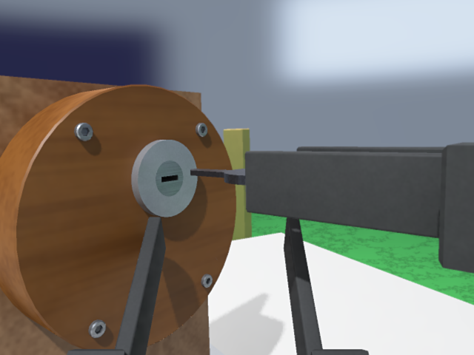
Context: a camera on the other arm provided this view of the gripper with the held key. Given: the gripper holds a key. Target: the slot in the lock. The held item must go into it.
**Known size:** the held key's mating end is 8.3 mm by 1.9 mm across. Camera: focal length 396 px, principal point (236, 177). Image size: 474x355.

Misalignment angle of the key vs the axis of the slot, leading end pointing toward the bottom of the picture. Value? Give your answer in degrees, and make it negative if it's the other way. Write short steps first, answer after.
Leading end at (192, 171)
20 mm back along its center line: (233, 173)
If it were straight, that would be at (233, 173)
The difference has a component of 0.0 px toward the bottom of the picture
At about 2.91 px/mm, that's 0.0 / 2.91 = 0.0 mm
Its tail end leans asin(0.0 / 20) = 0° that way
=> 0
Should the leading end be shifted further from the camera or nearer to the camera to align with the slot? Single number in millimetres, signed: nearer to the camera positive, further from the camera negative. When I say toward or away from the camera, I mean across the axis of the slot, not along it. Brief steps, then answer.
Leading end at (192, 171), slot at (169, 178)
Gap along the axis ≈ 13.3 mm
Pushed straight in, it lands at (169, 169)
Its miss has a component of 1.1 px nearer to the camera
Scale that way ≈ 1.92 px/mm
Offset = 1.1 / 1.92 = 0.6 mm
=> -0.6
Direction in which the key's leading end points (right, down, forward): [-0.77, -0.05, 0.63]
